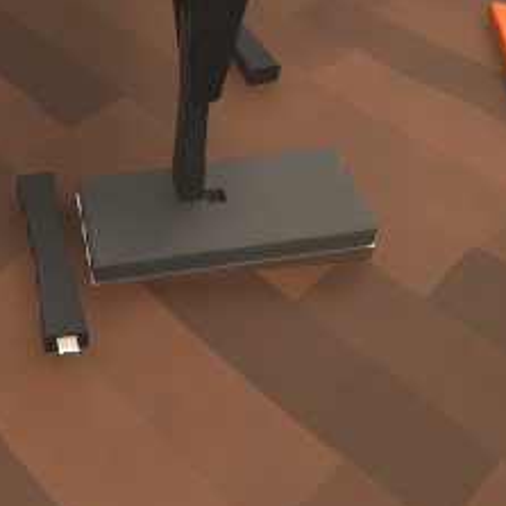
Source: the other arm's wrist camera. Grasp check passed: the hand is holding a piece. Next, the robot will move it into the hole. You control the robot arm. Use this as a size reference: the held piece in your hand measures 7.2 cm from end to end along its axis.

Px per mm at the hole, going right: 3.1
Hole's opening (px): (215, 196)
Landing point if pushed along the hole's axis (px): (186, 197)

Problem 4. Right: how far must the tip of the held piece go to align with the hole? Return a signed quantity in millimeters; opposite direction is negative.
9.4

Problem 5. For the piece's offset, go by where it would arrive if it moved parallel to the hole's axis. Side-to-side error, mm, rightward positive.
-9.4 mm

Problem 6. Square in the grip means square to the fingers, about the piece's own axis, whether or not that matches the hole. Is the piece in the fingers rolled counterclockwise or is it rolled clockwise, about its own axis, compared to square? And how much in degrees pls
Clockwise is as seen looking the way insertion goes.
Unclear from this view: probably between 32° clockwise and 11° counterclockwise. I'd look again from closer, or from another side.

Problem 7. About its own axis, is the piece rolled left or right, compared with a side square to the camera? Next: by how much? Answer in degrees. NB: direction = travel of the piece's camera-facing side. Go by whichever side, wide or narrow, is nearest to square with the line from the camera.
Can't tell exactly from this view: somewhere between 7° right and 51° right. I'd look again from closer, or from another side.
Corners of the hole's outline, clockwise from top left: (204, 190), (222, 188), (227, 201), (208, 204)
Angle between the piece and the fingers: 1°
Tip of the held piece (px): (186, 195)

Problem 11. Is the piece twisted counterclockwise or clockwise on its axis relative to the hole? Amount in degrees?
Unclear from this view: probably between 15° clockwise and 29° counterclockwise. A closer look or another angle would help.
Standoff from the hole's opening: 0.7 mm
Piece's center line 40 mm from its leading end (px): (193, 105)
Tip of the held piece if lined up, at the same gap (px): (215, 194)
